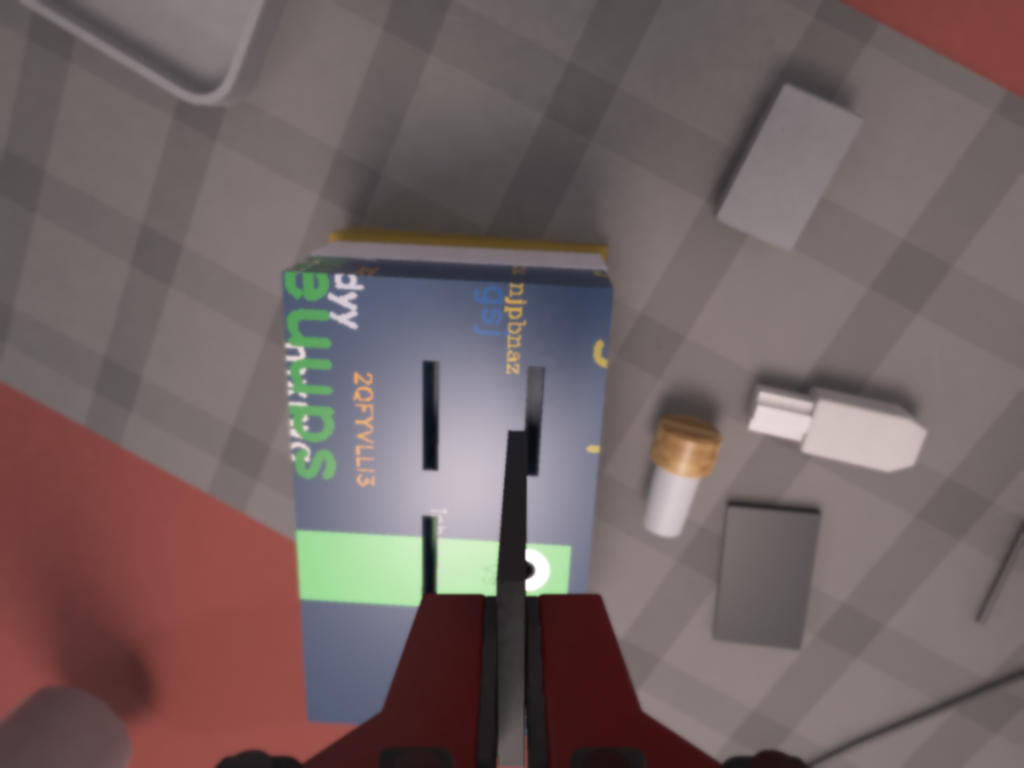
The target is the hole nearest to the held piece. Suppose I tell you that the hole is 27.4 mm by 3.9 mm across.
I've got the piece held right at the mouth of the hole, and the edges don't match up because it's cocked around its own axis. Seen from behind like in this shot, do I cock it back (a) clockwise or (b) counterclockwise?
a

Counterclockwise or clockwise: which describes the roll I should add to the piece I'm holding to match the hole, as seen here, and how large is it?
Clockwise, 2°.

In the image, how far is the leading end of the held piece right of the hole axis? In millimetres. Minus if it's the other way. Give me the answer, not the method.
-2.5

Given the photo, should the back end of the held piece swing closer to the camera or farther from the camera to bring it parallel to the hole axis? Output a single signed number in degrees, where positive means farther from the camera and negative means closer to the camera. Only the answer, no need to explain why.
1

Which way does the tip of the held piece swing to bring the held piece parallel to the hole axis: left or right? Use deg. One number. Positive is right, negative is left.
1

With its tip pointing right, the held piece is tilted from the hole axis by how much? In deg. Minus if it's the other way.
-1
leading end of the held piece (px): (517, 498)
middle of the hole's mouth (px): (533, 422)
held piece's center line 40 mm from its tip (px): (512, 633)
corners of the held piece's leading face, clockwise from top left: (507, 429), (527, 429), (526, 563), (508, 562)
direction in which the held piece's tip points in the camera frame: [0.02, -0.30, 0.95]
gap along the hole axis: 37.0 mm
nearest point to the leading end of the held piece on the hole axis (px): (531, 496)
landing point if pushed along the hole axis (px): (522, 424)
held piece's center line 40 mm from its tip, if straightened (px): (508, 639)
